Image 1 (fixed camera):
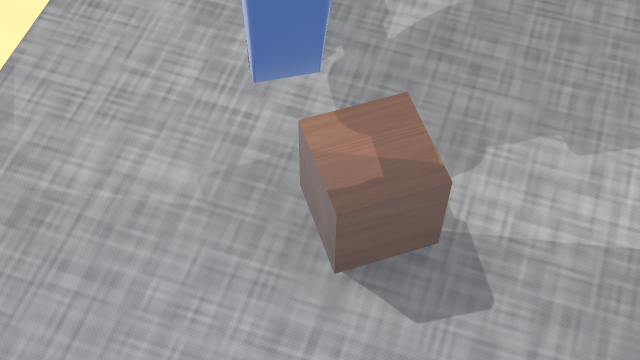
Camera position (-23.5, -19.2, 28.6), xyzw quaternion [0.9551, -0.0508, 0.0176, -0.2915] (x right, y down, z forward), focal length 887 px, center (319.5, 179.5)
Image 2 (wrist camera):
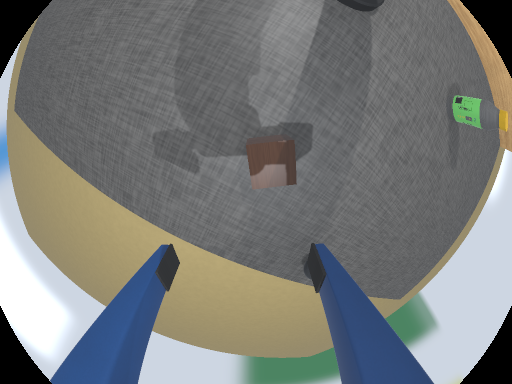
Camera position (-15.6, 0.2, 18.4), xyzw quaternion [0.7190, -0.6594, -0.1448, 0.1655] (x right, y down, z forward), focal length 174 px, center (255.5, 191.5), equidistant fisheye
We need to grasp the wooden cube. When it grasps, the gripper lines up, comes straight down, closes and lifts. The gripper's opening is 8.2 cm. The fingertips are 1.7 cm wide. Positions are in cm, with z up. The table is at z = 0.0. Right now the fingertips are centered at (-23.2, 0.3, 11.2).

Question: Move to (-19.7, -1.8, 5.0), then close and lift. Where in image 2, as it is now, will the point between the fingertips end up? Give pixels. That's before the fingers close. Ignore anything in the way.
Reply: (273, 168)

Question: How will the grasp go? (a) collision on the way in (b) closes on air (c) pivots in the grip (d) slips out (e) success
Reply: b
